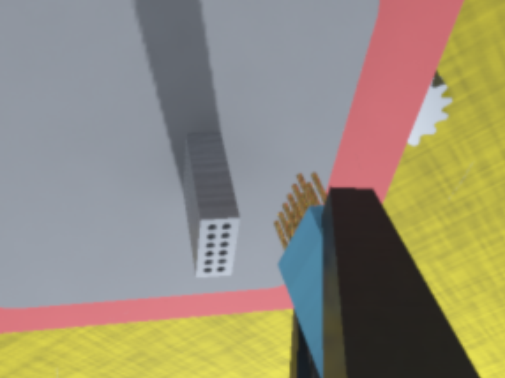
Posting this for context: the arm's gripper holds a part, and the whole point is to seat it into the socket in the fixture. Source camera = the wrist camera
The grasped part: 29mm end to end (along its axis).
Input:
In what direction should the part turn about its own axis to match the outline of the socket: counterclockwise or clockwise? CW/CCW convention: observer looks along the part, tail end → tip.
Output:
Counterclockwise
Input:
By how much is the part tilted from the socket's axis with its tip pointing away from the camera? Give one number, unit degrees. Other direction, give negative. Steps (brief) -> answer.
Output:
If it were straight, the part would be seen about 51° from end-on
It's seen about 59° from end-on
Its tail end leans 59 - 51 = 8° away from the camera, so its tip points towards the camera
So: -8
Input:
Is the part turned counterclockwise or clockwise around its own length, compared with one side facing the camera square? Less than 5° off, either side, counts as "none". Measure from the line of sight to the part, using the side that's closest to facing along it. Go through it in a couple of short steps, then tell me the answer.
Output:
Across its tip, its midline runs from (284, 199) to (303, 198)
Square to the camera, that would run from (283, 203) to (303, 194)
So it's rolled about 31° clockwise
So: Clockwise
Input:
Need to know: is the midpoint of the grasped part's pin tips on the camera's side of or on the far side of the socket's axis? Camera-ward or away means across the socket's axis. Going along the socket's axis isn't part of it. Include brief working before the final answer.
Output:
Tip at (293, 199), socket at (216, 249)
Gap along the axis ≈ 1.4 mm
Pushed straight in, it lands at (292, 192)
Its miss has a component of 37.7 px towards the camera
Scale that way ≈ 3.54 px/mm
Offset = 37.7 / 3.54 = 10.6 mm
So: Camera's side
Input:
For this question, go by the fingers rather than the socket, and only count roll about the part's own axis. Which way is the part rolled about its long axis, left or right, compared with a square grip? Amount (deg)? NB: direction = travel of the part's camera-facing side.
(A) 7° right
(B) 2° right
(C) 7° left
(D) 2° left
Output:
A
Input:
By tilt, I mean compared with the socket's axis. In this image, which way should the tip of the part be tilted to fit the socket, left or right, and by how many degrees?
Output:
Right, 6 degrees
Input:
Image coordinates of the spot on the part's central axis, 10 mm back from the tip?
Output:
(315, 249)
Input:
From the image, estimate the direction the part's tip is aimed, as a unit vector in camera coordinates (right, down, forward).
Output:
[-0.25, -0.79, 0.55]
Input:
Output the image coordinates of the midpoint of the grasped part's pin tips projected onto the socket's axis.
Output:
(217, 255)
